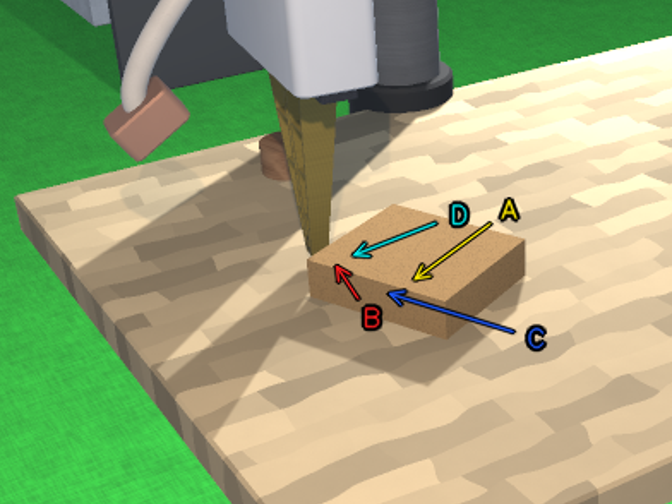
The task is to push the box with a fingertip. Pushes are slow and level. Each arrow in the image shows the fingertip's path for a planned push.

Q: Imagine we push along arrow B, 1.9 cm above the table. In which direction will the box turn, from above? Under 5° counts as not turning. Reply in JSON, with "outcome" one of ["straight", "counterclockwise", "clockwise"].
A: {"outcome": "clockwise"}
